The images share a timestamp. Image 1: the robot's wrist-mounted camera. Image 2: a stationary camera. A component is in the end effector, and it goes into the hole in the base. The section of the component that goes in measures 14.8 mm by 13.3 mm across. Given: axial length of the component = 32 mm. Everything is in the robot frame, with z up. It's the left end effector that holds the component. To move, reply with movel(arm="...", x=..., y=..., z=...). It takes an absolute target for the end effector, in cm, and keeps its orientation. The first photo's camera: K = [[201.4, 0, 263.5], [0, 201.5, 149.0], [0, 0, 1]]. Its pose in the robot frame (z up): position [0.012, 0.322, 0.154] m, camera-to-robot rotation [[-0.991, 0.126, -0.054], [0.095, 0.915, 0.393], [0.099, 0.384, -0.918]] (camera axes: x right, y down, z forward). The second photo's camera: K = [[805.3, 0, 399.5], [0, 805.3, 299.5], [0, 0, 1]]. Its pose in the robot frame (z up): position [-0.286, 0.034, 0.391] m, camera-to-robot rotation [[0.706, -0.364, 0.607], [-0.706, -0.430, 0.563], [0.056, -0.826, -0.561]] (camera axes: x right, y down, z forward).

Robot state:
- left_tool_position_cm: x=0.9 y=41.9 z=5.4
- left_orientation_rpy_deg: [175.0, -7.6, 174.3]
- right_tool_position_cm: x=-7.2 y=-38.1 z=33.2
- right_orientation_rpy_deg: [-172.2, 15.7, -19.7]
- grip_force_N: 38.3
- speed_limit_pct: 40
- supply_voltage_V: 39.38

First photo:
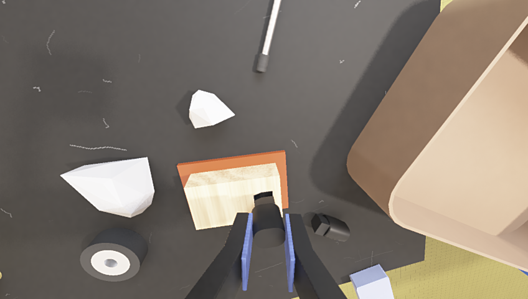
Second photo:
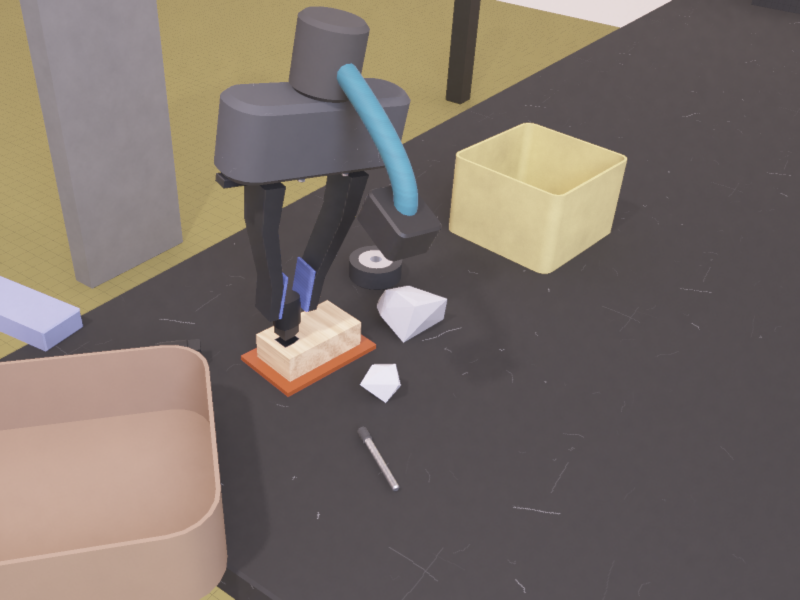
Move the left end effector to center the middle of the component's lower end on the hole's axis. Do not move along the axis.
movel(arm="left", x=0.9, y=41.9, z=5.4)
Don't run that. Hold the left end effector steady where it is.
movel(arm="left", x=0.9, y=41.9, z=5.4)
